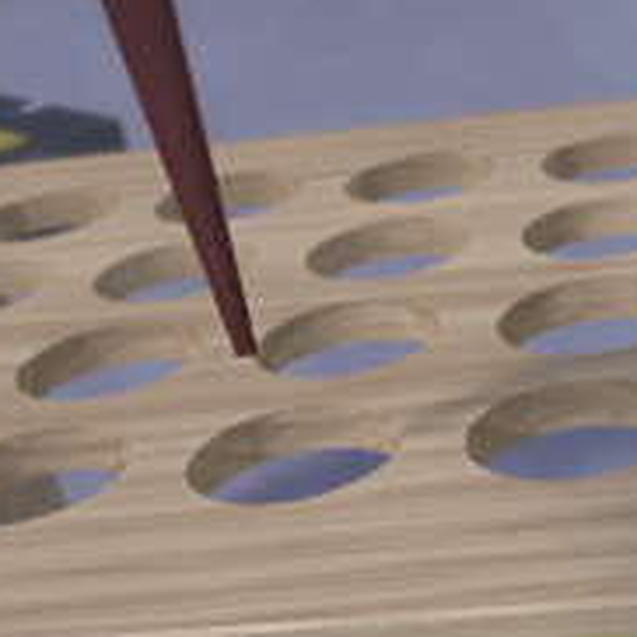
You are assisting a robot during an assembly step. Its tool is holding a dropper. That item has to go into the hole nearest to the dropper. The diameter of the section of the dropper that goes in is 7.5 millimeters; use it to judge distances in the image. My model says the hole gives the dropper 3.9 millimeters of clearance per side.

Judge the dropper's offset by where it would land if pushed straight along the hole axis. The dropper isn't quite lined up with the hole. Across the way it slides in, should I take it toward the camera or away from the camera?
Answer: away
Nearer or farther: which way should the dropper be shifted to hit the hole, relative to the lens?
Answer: Farther
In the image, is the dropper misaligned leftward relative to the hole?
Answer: Yes
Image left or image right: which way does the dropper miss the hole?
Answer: Image left
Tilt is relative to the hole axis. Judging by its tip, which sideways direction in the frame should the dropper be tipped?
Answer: Left
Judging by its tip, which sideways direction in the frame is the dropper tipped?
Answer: Right
